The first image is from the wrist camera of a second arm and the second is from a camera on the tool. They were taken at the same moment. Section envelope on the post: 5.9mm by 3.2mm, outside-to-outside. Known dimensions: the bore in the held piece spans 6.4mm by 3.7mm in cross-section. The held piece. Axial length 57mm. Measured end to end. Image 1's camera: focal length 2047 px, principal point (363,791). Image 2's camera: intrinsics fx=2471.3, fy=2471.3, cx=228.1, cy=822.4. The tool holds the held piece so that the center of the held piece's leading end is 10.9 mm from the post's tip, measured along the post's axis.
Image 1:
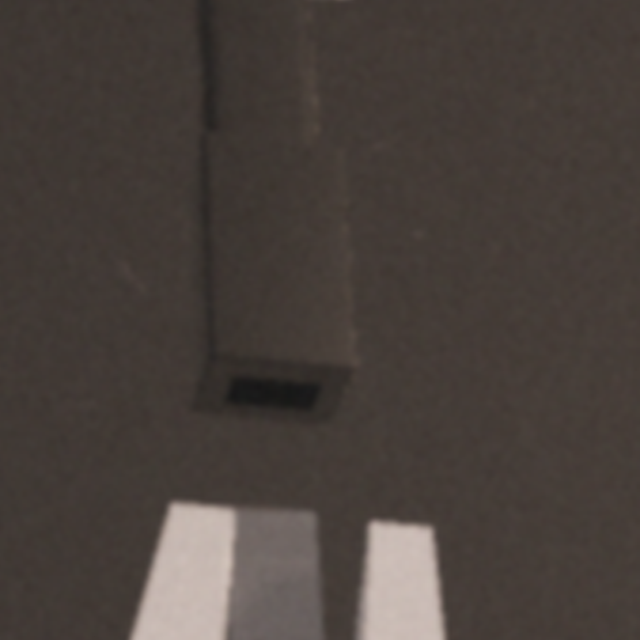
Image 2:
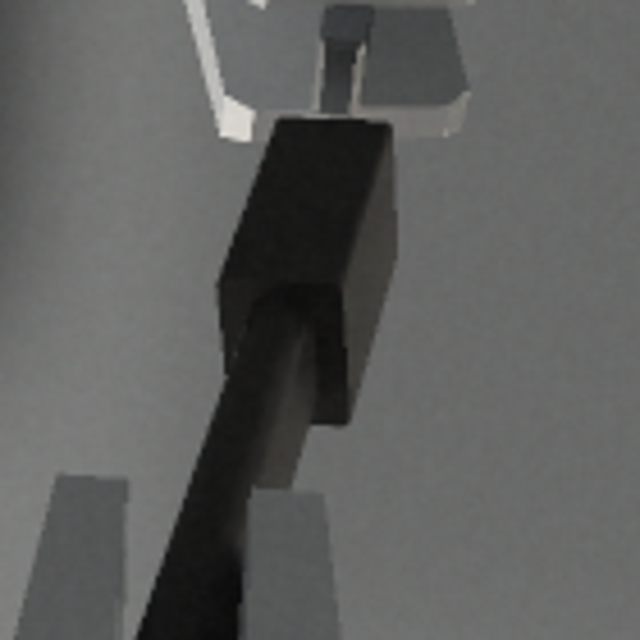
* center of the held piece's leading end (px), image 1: (273,393)
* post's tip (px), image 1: (268,517)
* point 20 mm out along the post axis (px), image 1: (255,278)
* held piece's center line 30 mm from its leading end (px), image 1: (254,44)
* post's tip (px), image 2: (337,82)
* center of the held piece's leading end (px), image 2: (338,187)
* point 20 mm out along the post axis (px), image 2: (308,255)
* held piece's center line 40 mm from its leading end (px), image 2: (207,590)
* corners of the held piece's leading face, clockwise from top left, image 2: (275,114), (393,118), (399,258), (286,252)
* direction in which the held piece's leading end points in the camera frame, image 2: [0.21, -0.72, 0.66]
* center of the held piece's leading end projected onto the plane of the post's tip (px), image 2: (353,96)
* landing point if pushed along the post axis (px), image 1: (280,527)
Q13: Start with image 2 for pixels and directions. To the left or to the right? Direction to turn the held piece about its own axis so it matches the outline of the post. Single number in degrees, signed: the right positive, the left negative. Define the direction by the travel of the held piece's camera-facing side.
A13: 9
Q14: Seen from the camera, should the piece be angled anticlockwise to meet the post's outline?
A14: No
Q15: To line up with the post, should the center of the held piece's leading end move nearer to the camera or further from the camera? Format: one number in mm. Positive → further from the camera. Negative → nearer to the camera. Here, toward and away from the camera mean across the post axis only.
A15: -0.9
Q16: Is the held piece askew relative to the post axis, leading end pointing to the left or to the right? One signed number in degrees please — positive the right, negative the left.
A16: 5
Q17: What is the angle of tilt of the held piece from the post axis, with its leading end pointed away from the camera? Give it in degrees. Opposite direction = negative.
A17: 0
